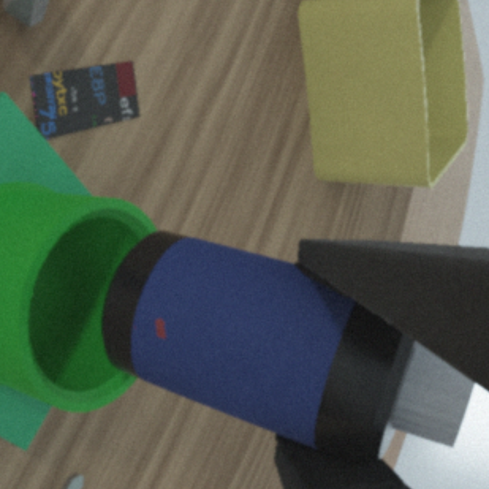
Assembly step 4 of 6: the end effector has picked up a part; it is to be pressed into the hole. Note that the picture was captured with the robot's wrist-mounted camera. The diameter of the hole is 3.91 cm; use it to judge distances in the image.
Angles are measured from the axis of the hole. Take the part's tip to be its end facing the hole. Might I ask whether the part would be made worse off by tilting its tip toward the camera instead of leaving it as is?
Yes

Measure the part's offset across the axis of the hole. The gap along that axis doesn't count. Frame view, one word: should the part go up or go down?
down

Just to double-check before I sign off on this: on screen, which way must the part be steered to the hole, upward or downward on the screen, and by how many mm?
Downward, 4 mm

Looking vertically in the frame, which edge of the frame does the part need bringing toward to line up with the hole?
The bottom edge

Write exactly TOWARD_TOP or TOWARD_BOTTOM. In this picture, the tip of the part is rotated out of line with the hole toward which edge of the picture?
TOWARD_TOP

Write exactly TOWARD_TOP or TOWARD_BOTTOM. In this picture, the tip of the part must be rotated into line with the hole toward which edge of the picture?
TOWARD_BOTTOM

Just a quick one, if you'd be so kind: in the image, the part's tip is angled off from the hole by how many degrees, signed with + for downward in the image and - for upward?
-5°

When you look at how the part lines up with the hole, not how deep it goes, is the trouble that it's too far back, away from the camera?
Yes

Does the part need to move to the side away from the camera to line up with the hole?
No

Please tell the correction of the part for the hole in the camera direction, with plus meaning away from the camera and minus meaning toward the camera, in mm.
-3 mm
